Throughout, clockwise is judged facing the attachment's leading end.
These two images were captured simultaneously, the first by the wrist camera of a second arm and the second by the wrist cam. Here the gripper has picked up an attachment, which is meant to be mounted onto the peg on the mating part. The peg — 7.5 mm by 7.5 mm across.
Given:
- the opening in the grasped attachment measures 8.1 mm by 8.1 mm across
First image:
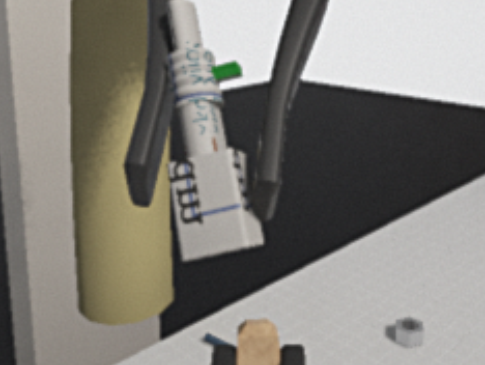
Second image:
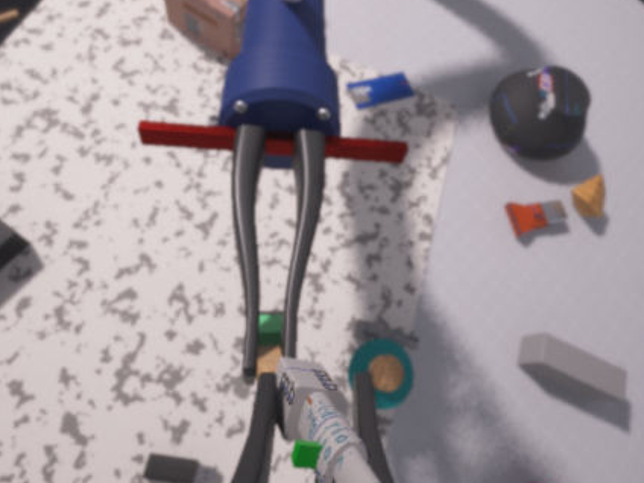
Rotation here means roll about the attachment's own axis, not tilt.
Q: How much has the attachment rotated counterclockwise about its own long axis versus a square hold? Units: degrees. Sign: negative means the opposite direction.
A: 16
